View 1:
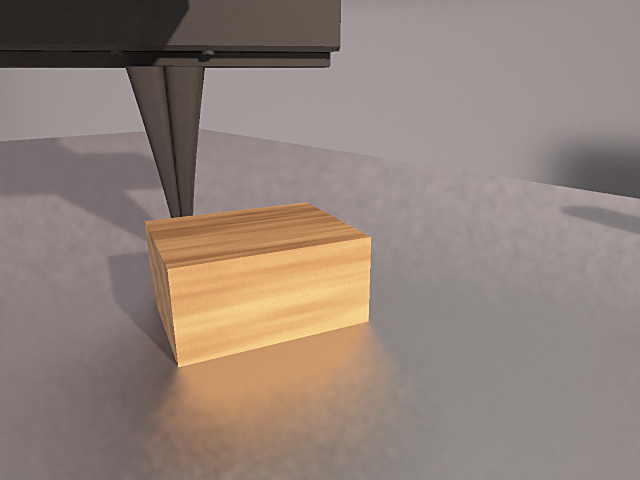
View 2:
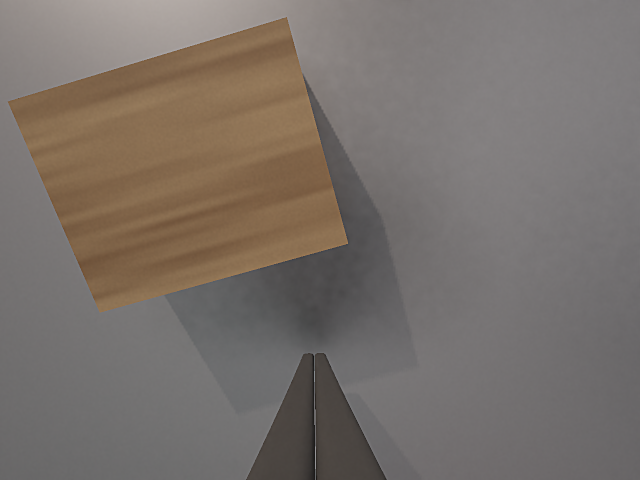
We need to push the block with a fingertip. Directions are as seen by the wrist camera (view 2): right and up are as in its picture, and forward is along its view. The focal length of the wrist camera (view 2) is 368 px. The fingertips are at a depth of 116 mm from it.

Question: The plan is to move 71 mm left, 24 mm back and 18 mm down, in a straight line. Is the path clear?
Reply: Yes.

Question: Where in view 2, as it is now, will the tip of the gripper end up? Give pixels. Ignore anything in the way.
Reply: (27, 477)
